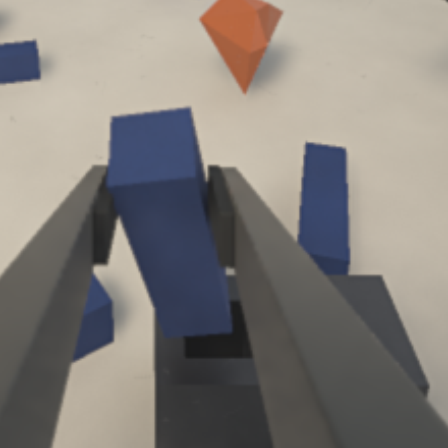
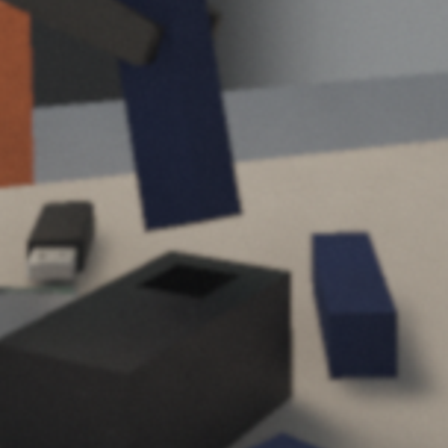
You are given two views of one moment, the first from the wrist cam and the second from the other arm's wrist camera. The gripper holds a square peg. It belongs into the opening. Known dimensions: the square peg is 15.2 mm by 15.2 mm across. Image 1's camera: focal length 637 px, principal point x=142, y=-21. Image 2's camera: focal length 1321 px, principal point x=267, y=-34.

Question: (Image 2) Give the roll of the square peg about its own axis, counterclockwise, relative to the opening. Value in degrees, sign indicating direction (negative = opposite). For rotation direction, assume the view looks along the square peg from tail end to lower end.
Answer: -1
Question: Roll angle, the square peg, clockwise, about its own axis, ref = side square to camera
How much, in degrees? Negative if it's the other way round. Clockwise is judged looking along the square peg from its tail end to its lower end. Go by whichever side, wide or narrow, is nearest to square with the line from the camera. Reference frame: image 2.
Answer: 35
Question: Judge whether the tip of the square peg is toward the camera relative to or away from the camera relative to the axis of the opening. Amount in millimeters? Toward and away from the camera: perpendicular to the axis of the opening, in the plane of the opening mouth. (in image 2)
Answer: 5.4 mm away
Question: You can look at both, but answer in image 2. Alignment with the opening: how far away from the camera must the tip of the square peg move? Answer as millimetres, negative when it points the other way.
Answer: -5.4
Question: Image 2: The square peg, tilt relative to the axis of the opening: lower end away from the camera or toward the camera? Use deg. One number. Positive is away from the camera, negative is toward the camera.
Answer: -18
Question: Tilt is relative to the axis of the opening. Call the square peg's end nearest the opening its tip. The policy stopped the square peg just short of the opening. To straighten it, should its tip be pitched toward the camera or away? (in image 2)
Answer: Its tip should be pitched away from the camera.
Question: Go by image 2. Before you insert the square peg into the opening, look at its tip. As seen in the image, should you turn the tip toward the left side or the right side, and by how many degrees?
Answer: The left side, 8 degrees
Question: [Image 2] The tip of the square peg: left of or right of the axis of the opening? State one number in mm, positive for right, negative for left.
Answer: 1.4
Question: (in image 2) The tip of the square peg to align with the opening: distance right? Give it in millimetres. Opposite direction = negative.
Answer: -1.4
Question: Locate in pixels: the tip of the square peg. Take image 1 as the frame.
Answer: x=196, y=300
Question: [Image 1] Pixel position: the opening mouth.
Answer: x=216, y=327
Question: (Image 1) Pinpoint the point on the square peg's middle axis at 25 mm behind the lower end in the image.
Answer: x=179, y=243
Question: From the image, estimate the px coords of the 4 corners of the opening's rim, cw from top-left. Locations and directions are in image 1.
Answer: x=181, y=299, x=245, y=300, x=255, y=358, x=184, y=358
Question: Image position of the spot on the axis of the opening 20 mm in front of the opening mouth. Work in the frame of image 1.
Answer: x=219, y=262
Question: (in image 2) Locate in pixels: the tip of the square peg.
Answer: x=194, y=223
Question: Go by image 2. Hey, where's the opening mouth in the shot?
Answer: x=188, y=280
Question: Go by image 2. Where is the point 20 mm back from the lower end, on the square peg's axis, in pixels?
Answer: x=179, y=130
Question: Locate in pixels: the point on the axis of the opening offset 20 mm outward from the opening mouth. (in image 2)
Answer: x=186, y=186
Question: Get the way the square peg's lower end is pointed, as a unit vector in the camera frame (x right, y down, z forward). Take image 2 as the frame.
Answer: [0.18, 0.96, -0.20]
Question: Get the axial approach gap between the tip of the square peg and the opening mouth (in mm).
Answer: 10.4
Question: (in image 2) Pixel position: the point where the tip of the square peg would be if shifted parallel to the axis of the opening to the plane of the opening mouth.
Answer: x=195, y=271
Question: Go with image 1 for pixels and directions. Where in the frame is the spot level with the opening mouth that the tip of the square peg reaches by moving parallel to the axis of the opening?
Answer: x=195, y=334
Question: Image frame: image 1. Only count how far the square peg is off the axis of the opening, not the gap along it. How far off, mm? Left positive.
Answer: 5.0 mm
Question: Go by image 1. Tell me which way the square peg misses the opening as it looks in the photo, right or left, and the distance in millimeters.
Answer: Left, 5.0 millimeters
